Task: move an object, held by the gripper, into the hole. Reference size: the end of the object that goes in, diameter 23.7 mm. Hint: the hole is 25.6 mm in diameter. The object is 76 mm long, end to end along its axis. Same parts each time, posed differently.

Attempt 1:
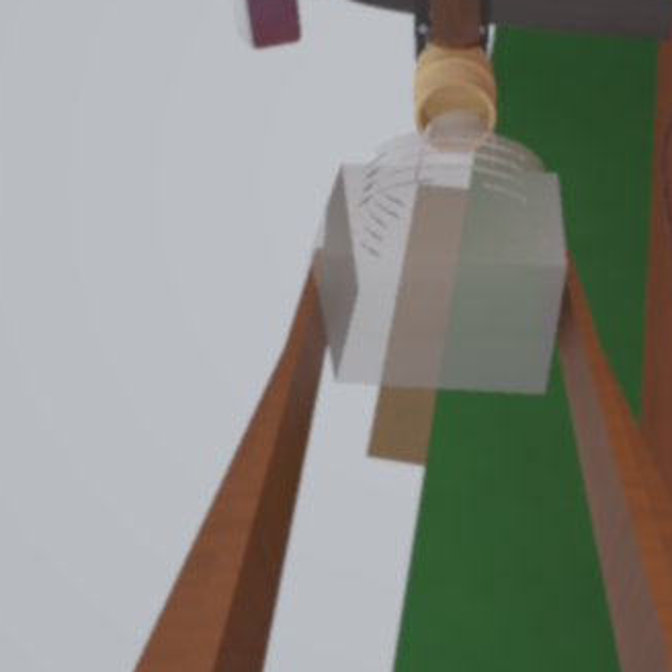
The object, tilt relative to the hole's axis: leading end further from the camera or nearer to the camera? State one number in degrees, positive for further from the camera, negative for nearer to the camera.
-6
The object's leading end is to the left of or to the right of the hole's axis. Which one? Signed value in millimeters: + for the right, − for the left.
1.1
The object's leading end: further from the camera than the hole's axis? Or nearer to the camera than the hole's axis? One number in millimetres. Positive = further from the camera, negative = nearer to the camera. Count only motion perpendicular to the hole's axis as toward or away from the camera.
-5.7
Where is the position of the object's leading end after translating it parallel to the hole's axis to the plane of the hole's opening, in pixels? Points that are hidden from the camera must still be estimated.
(457, 104)

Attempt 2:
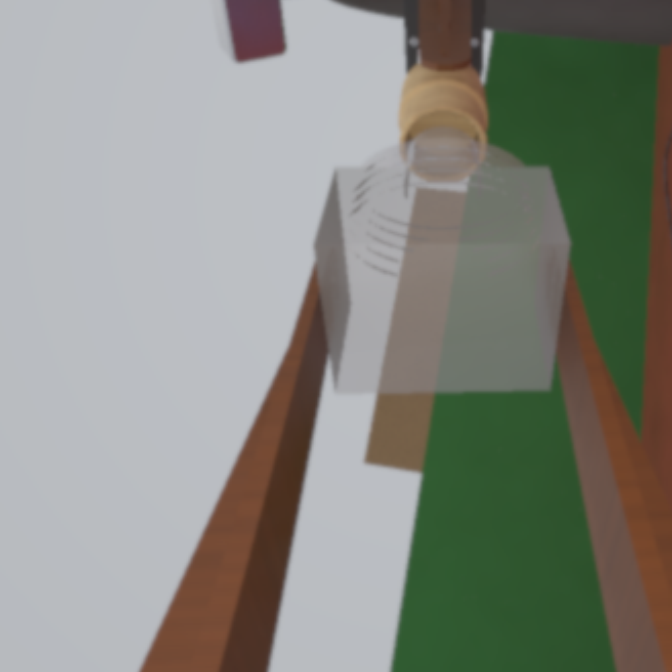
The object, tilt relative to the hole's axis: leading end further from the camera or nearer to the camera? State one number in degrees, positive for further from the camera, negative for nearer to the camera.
0
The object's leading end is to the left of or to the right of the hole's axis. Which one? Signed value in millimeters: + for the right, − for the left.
0.0
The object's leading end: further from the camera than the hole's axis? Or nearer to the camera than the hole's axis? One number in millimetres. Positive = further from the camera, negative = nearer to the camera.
0.0
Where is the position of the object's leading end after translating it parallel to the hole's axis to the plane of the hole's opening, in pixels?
(443, 147)

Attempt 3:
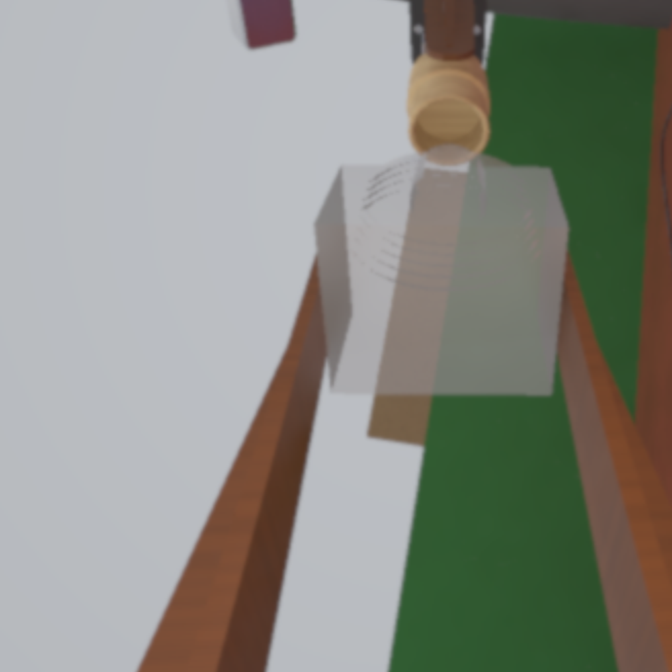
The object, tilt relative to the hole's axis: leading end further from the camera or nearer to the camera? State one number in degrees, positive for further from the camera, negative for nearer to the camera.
9
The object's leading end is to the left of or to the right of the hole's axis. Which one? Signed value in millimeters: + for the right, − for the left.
0.0
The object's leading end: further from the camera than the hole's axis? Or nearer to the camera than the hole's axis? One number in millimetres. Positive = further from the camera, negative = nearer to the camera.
2.5
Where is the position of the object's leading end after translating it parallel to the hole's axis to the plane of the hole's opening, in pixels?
(448, 138)

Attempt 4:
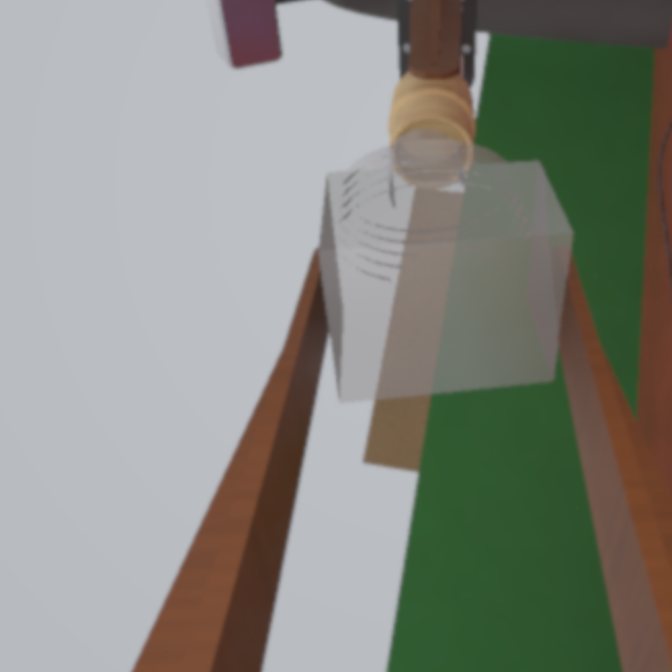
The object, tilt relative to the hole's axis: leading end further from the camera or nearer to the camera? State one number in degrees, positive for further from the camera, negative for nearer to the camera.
1
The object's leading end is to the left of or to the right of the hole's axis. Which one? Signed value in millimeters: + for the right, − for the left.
-2.5
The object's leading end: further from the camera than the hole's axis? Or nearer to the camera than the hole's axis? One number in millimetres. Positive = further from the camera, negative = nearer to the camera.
-4.5
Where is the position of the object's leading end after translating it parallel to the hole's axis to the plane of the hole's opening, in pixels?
(424, 142)

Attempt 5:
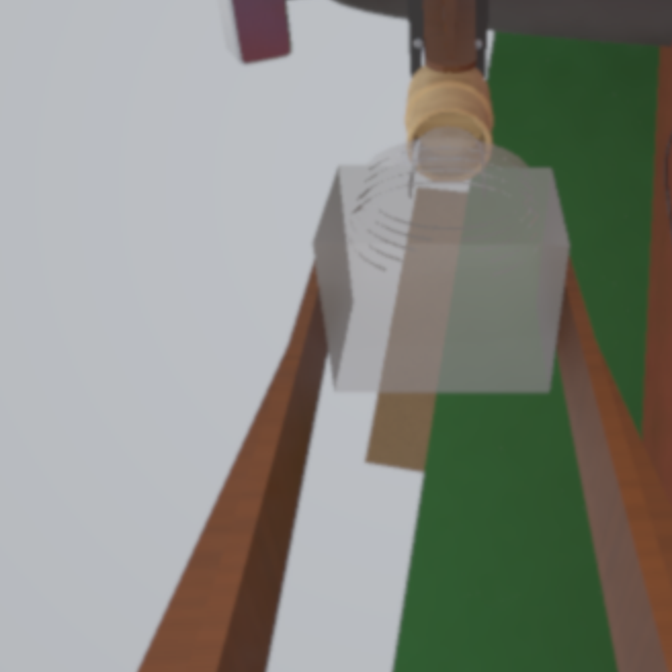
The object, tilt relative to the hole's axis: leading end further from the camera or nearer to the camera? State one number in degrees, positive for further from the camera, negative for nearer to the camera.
0
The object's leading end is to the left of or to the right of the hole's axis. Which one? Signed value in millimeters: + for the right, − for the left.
-0.4
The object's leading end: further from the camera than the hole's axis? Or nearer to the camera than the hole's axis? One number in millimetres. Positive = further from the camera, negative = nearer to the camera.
-2.2
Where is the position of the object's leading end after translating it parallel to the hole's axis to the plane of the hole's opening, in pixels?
(448, 142)

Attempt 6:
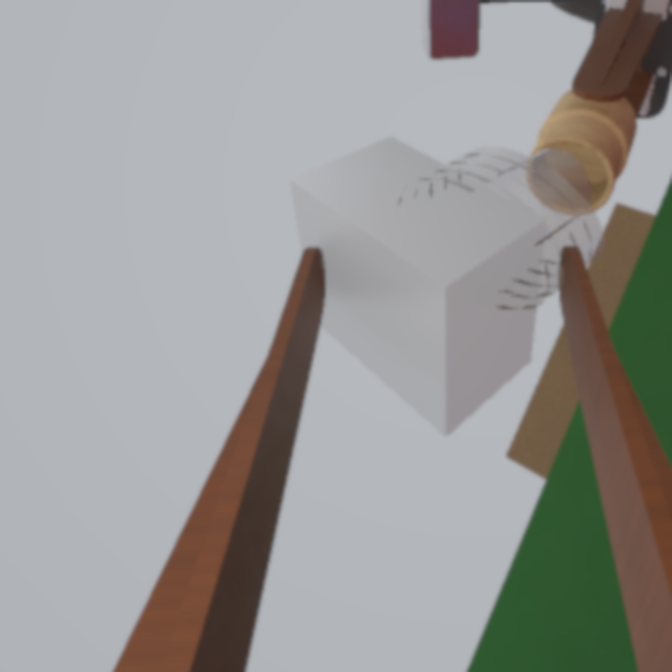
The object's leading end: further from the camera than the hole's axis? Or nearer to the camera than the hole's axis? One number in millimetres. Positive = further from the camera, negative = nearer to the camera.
-5.0
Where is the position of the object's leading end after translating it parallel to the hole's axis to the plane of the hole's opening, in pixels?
(569, 164)

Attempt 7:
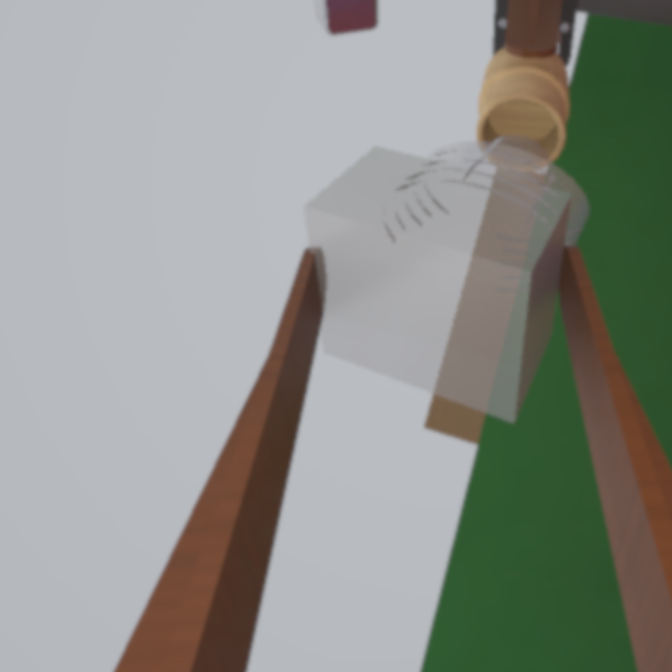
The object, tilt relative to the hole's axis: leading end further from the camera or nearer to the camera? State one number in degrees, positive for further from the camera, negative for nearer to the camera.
3
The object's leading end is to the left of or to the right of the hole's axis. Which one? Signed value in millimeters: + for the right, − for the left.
0.8
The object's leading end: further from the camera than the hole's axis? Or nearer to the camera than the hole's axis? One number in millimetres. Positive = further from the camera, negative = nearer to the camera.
5.6
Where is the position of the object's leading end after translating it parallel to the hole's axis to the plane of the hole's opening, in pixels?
(521, 150)

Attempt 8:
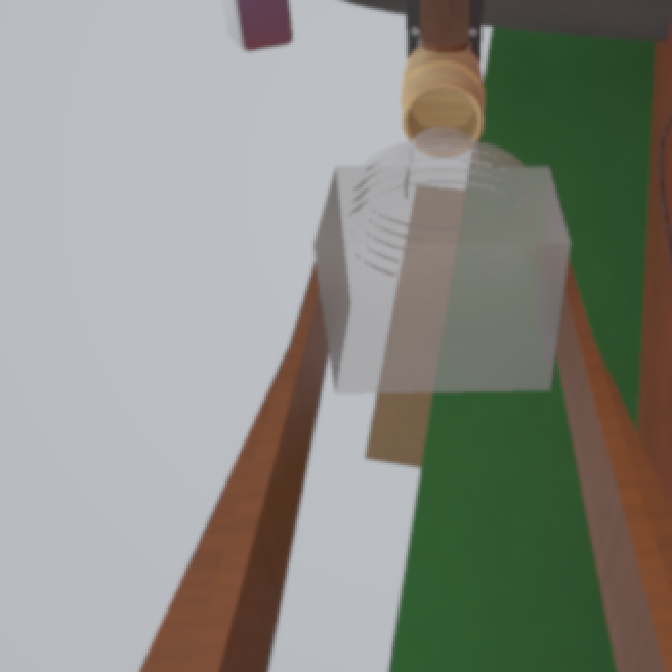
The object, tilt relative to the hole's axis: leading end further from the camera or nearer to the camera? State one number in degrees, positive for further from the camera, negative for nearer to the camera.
0
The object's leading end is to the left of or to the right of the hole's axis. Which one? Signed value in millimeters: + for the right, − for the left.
0.0
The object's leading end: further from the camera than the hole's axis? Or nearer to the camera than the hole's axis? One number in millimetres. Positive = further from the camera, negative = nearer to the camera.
0.3
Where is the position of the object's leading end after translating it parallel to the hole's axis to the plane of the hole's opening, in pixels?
(443, 123)
